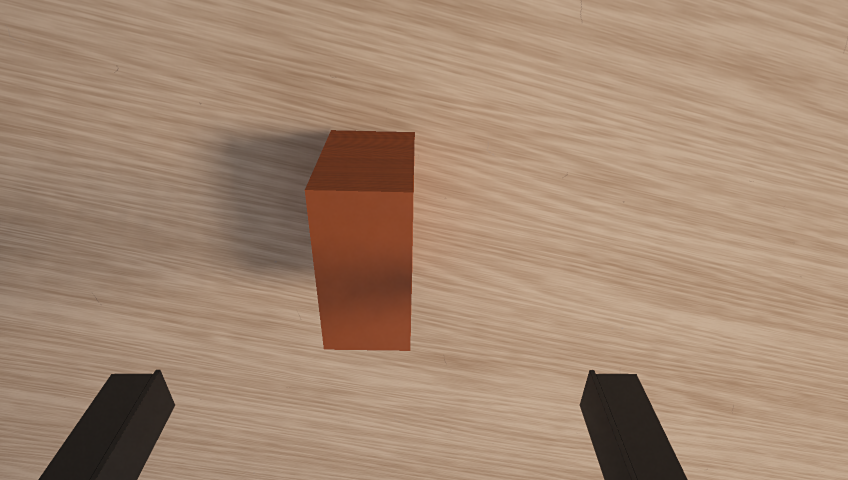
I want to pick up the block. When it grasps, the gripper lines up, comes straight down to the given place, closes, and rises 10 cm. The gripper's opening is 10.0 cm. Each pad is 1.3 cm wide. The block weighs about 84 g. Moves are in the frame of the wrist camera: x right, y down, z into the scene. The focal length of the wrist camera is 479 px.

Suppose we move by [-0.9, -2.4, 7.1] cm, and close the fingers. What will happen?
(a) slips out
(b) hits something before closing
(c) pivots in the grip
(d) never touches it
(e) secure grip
e

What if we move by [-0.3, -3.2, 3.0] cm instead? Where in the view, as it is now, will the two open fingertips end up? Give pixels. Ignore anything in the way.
[213, 250] and [542, 251]

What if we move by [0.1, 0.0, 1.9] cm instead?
[208, 366] and [564, 366]

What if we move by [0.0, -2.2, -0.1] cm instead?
[166, 296] and [585, 297]

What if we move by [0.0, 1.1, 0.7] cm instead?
[182, 424] and [575, 424]
